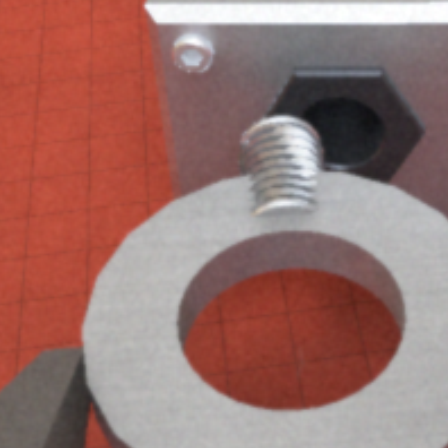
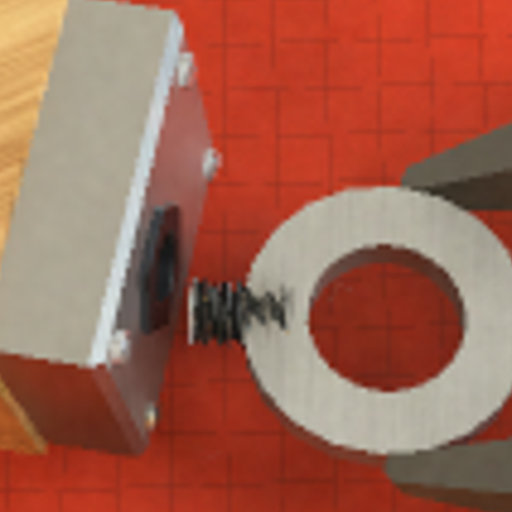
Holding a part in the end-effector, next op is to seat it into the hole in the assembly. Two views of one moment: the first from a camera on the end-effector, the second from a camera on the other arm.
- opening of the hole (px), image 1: (340, 133)
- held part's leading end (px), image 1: (280, 145)
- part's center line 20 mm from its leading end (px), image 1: (288, 273)
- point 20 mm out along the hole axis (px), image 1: (330, 245)
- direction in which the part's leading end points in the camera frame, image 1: [-0.06, -0.63, 0.78]
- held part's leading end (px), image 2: (190, 311)
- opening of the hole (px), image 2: (166, 269)
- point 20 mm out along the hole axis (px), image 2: (300, 292)
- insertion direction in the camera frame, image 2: [-0.98, -0.17, 0.04]
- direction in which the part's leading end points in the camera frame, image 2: [-1.00, -0.06, -0.07]
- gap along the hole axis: 5 mm
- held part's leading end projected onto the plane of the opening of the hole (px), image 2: (153, 305)
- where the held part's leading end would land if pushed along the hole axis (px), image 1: (284, 117)

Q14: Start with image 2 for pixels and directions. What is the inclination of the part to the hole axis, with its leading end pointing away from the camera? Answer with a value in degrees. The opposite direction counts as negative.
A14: -7.5

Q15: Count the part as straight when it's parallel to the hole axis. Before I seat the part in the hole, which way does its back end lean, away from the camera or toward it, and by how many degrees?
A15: Away from the camera, by 7.5 degrees.

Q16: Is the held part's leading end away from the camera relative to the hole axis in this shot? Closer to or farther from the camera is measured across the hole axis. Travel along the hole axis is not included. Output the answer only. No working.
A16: no

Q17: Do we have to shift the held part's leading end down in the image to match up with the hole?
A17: no

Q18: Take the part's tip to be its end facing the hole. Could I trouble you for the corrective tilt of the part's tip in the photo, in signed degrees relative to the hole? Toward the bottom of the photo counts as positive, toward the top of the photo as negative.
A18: -5.2°

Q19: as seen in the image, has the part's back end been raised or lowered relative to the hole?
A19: it's been raised.

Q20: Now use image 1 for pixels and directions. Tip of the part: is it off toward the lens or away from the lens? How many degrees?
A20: Toward the lens, 3.7°

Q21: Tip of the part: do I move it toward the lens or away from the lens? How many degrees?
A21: Away from the lens, 3.7°
